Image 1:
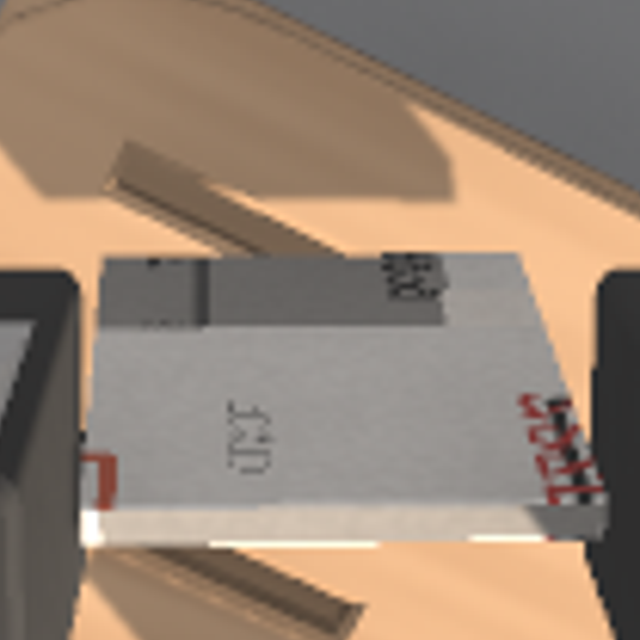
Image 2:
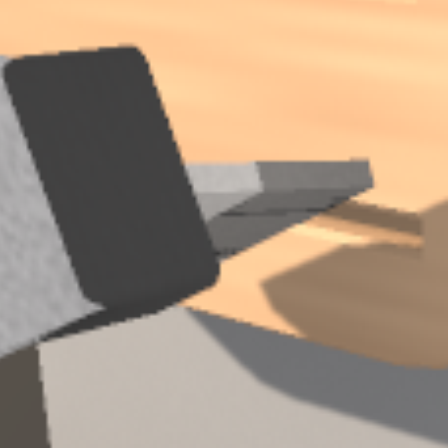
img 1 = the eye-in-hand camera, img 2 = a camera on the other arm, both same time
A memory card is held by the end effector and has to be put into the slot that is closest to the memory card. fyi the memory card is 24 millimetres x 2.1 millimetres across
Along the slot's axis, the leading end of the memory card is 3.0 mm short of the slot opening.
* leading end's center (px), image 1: (310, 270)
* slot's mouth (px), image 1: (309, 260)
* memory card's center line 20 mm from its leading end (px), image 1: (330, 414)
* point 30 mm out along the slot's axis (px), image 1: (334, 384)
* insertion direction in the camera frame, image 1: [-0.02, -0.24, 0.97]
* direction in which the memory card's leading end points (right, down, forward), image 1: [-0.03, -0.40, 0.92]
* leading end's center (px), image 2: (279, 220)
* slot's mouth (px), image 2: (305, 213)
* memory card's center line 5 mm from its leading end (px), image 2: (229, 223)
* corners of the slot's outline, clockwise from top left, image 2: (203, 177), (416, 221), (416, 251), (205, 205)
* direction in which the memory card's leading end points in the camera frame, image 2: [0.69, -0.17, 0.70]
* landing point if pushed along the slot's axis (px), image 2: (305, 213)
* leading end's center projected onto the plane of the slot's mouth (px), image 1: (308, 260)

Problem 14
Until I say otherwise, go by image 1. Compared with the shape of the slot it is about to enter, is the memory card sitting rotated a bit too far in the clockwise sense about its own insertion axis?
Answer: No

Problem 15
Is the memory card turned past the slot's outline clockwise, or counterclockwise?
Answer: counterclockwise

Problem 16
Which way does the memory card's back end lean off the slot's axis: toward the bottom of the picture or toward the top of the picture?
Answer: down

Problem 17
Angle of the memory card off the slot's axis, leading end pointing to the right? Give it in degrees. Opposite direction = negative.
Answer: 0
